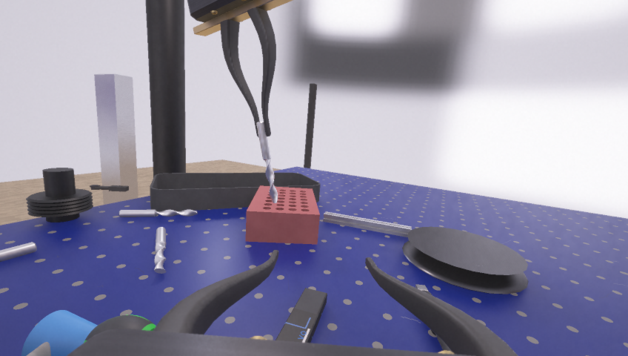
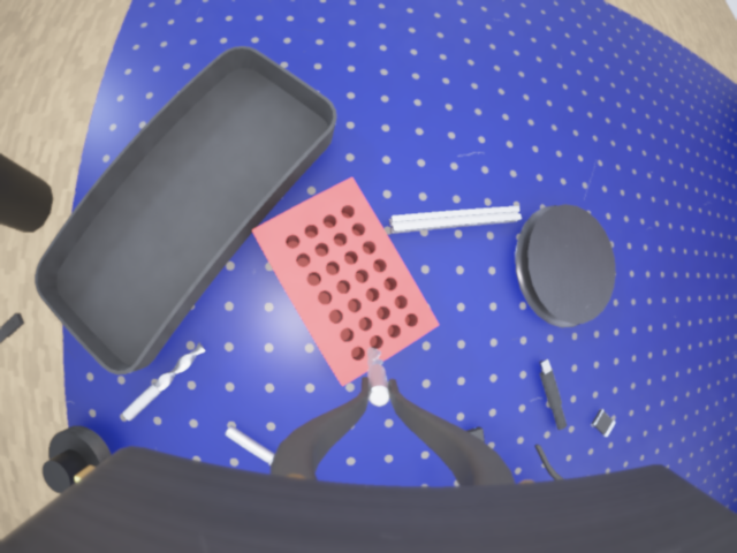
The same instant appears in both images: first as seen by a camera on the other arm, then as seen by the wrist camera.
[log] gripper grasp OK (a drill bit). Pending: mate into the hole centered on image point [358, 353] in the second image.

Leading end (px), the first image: (274, 202)
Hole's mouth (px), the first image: (266, 208)
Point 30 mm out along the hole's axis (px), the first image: (268, 178)
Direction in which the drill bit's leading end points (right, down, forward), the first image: [0.13, 0.96, 0.23]
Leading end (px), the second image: (374, 351)
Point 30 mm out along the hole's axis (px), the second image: (367, 358)
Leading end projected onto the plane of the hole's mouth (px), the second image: (371, 350)
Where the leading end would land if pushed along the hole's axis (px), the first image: (274, 209)
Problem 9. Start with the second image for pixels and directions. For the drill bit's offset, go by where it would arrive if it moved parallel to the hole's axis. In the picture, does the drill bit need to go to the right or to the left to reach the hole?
It needs to go to the left.
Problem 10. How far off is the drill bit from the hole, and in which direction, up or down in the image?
1.5 mm up
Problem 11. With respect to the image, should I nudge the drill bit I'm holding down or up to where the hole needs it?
down
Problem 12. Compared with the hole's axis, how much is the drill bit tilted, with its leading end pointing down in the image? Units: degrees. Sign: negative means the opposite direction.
-7.8
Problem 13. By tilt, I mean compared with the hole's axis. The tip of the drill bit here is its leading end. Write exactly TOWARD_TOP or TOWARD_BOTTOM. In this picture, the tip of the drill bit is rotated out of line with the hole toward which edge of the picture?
TOWARD_TOP
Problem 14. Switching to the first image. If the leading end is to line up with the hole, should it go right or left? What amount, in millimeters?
Left, 7.5 mm
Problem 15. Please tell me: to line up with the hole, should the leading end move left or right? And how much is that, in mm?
Left, 7.5 mm
